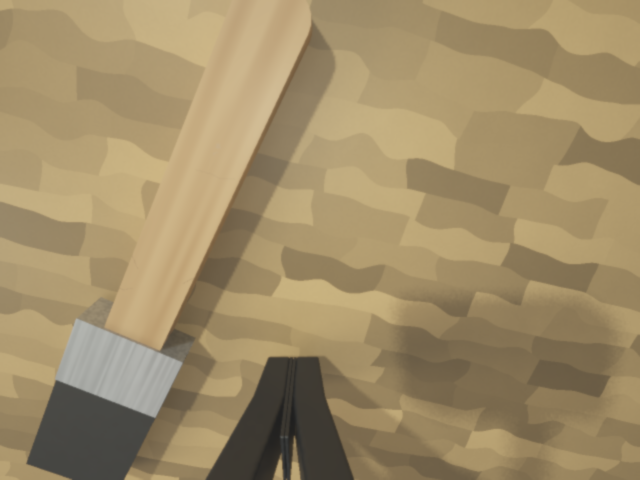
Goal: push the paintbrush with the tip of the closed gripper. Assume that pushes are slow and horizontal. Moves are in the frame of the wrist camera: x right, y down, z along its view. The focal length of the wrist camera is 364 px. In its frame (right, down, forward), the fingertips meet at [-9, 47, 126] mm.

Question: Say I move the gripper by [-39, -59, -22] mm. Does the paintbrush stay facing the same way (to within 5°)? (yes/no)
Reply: no
